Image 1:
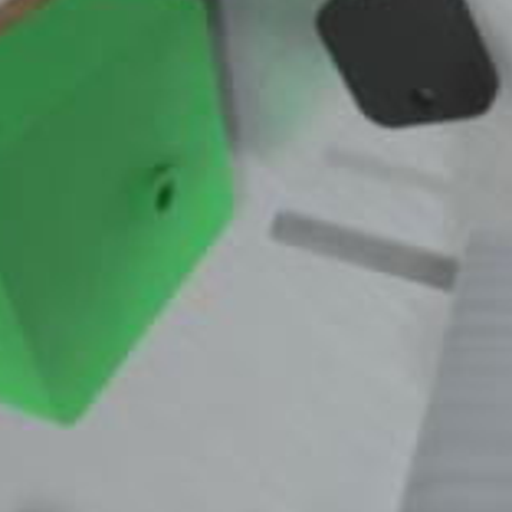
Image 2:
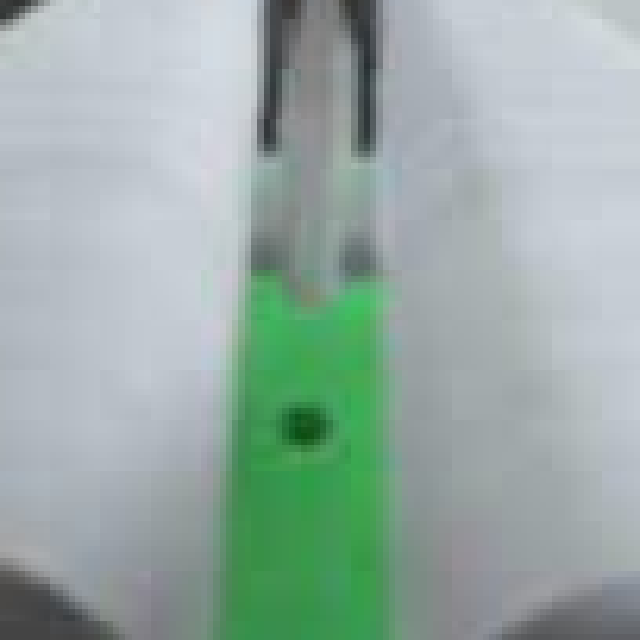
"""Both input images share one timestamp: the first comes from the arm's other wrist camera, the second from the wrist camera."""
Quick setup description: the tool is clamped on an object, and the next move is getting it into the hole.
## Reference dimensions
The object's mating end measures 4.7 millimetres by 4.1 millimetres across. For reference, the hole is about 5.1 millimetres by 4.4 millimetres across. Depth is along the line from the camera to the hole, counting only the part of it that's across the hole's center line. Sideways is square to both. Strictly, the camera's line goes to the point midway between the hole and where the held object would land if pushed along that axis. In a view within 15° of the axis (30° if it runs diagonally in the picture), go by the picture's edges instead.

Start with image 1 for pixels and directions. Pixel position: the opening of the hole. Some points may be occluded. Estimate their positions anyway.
(166, 196)
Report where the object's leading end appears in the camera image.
(277, 223)
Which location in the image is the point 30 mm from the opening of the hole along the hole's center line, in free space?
(353, 250)
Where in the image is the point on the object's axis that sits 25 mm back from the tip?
(441, 271)
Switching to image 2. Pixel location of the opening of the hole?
(303, 424)
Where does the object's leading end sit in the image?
(309, 290)
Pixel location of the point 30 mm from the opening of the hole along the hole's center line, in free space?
(312, 196)
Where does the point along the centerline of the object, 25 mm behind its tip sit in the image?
(318, 67)
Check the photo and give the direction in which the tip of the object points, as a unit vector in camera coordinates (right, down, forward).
[-0.02, 0.76, 0.64]
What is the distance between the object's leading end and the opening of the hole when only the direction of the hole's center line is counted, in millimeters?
17.8 mm
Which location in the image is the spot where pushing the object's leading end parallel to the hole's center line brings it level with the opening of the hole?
(303, 416)
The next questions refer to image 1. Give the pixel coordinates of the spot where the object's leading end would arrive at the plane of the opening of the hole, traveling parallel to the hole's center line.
(169, 192)
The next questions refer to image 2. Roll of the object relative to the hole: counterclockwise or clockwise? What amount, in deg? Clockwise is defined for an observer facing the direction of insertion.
Hard to tell from this view: somewhere between 20° clockwise and 8° counterclockwise. A closer look or another angle would help.
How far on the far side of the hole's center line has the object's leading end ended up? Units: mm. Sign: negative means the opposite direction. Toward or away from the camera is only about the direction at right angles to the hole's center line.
0.8
